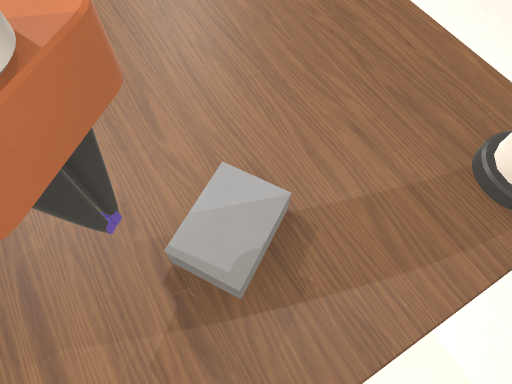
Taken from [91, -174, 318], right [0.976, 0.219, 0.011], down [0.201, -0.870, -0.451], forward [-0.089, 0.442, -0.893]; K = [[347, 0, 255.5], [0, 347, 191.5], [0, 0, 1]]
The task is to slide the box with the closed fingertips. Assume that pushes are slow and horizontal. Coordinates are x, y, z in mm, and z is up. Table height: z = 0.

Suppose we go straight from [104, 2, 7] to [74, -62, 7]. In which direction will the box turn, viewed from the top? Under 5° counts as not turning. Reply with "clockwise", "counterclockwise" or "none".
clockwise
